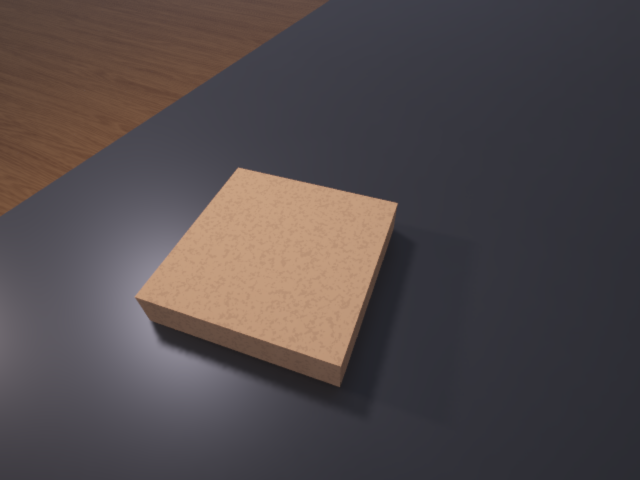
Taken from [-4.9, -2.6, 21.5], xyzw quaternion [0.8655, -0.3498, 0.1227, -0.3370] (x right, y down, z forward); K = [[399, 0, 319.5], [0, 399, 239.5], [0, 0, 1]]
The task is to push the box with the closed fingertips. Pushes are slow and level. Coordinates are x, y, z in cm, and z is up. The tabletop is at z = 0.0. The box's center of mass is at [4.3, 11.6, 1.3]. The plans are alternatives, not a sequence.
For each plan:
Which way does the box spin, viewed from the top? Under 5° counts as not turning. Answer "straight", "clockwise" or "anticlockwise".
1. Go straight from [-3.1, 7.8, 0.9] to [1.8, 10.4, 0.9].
straight
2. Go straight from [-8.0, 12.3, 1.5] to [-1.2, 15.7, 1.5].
clockwise
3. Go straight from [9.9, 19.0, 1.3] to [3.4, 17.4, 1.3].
anticlockwise
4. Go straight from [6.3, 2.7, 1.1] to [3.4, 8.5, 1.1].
clockwise
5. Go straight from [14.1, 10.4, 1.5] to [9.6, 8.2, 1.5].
clockwise
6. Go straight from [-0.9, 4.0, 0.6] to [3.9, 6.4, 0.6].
anticlockwise
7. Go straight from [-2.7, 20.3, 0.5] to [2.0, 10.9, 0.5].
anticlockwise
